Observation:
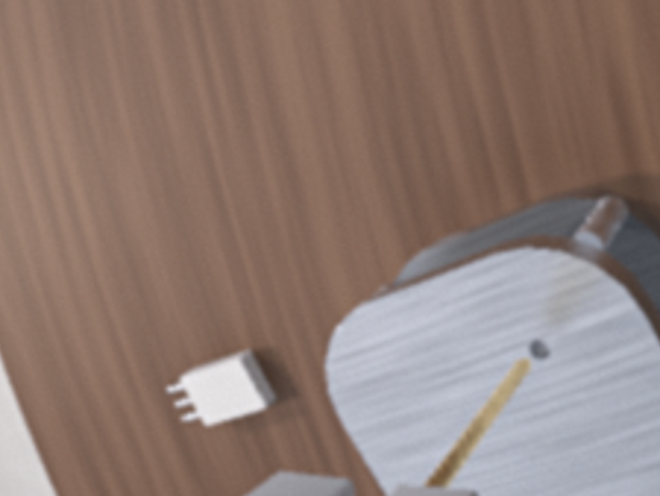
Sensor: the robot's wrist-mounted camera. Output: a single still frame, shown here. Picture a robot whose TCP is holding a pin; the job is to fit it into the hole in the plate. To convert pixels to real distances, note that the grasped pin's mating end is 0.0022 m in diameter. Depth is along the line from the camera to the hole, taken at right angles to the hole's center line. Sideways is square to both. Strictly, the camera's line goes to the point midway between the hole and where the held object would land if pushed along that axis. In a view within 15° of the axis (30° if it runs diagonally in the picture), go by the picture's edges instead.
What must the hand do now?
Tilt the pin's tail end 6° further from the camera, pivoting on its tip. Shift the pin 0.6 mm to the right and 1.0 mm further from the camera. Then push it straight in.
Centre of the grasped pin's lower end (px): (528, 358)
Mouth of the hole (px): (539, 350)
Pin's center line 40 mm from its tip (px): (442, 476)
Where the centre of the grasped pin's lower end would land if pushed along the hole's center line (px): (538, 343)
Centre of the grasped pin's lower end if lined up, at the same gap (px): (529, 365)
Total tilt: 7°
